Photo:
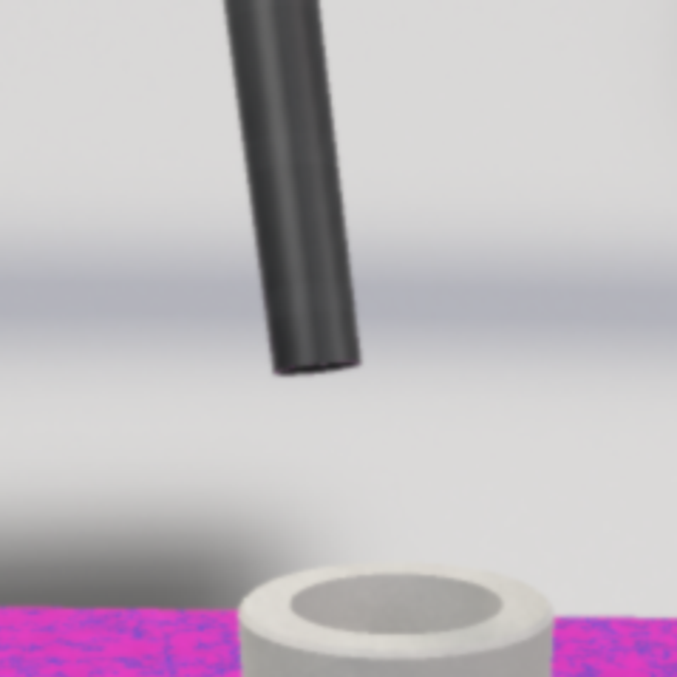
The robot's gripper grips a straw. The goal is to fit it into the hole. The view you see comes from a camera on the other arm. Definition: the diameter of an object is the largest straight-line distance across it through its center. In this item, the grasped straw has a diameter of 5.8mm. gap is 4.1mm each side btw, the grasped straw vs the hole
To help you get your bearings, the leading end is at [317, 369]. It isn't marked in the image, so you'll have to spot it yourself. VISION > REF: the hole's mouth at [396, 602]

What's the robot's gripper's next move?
Tilt the straw's back end 6.2 degrees right and 14.3 degrees toward the camera, pivoting on its leading end. Move the straw 4.8 mm right and 5.0 mm toward the camera. Then guide it straight in.
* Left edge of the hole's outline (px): [289, 603]
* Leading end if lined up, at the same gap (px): [395, 381]
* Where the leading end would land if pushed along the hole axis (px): [323, 581]
